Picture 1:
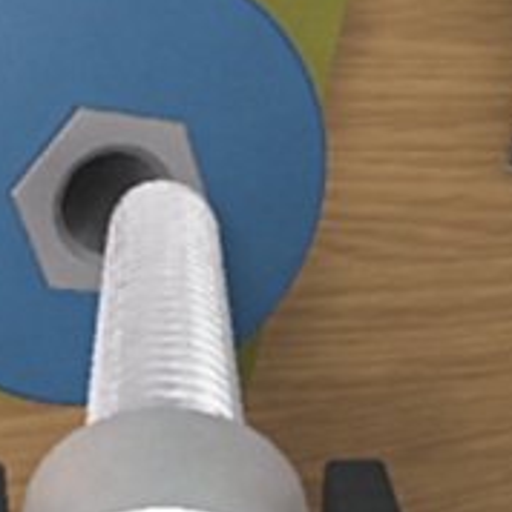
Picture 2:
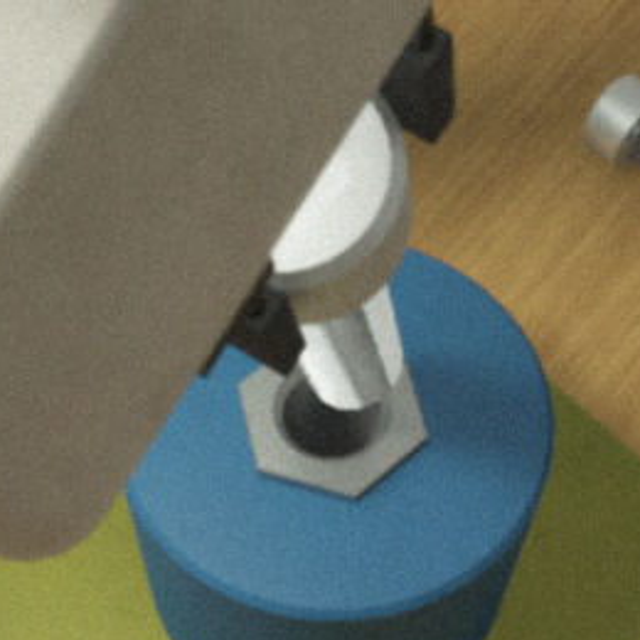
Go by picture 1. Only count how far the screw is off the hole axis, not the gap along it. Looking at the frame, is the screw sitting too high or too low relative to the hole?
Too low
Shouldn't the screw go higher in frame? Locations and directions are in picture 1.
Yes
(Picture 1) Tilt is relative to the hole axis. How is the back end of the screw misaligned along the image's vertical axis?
Tilted down
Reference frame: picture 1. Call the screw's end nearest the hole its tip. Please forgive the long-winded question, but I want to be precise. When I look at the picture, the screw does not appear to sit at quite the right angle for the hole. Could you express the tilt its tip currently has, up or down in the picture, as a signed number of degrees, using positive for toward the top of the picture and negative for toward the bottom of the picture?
+4.3°
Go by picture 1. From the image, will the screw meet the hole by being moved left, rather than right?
Yes
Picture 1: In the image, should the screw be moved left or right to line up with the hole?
Left
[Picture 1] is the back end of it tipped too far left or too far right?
left
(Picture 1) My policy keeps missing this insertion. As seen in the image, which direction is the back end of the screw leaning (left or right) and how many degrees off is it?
Left, 19.5 degrees
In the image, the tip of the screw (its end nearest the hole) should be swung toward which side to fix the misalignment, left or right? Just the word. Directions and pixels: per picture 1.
left
